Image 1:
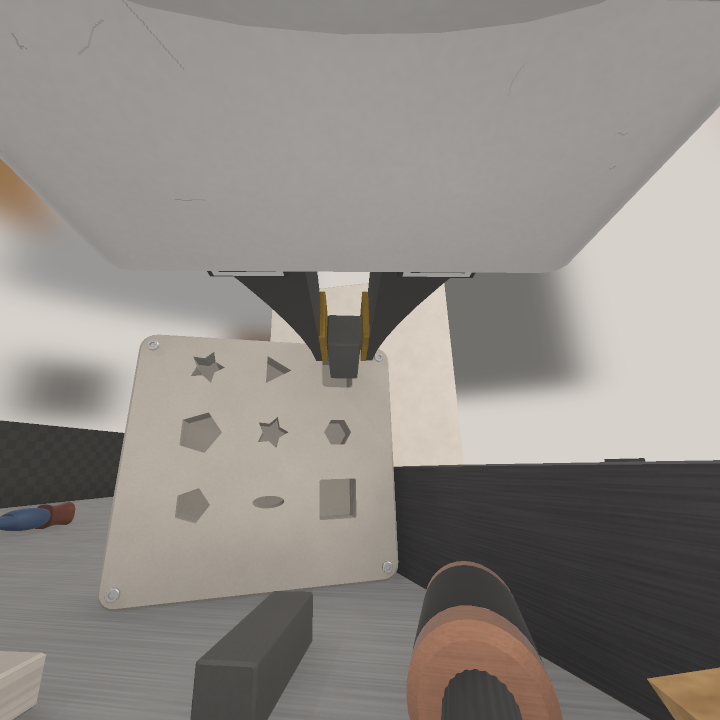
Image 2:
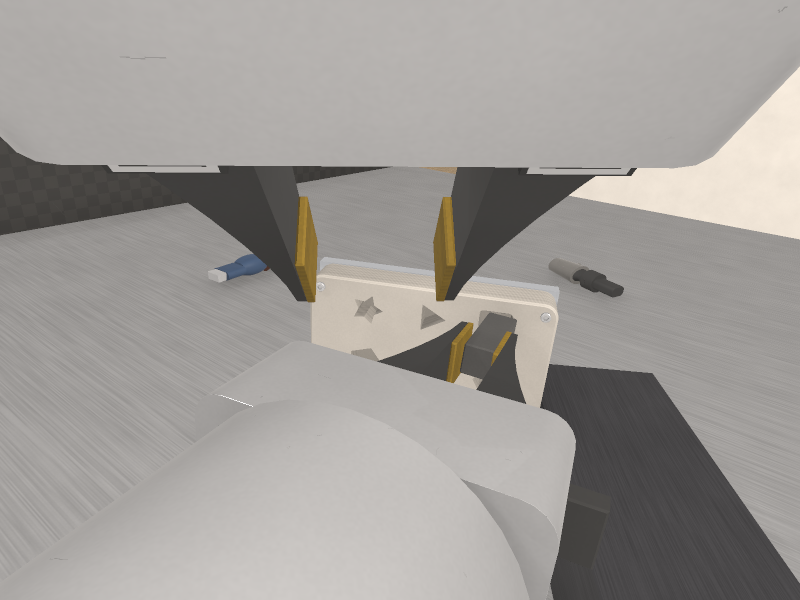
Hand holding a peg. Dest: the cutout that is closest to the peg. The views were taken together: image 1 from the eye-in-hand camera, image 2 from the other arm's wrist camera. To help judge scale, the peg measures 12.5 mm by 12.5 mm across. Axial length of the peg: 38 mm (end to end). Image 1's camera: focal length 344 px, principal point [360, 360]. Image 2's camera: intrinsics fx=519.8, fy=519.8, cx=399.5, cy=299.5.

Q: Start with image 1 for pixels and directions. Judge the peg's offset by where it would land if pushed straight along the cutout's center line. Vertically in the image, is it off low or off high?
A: High
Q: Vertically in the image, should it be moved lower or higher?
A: Lower
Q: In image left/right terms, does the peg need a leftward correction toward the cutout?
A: Yes
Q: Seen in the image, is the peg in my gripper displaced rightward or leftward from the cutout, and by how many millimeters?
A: Rightward, 2.5 mm
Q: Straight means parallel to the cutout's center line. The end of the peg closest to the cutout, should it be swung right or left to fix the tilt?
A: It should be swung left.
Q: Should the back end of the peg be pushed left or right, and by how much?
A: Right, 12°
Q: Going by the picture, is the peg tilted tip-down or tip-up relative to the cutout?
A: tip-down
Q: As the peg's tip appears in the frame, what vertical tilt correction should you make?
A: Tip tilted up
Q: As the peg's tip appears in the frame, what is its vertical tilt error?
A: Tip tilted down
